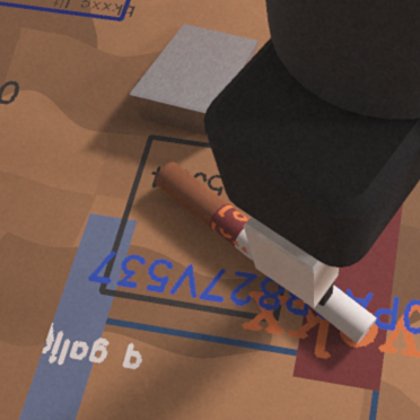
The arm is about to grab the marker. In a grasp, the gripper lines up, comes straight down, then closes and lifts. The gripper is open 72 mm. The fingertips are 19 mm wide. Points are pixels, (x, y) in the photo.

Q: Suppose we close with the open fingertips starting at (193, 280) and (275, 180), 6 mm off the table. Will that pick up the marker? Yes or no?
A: Yes
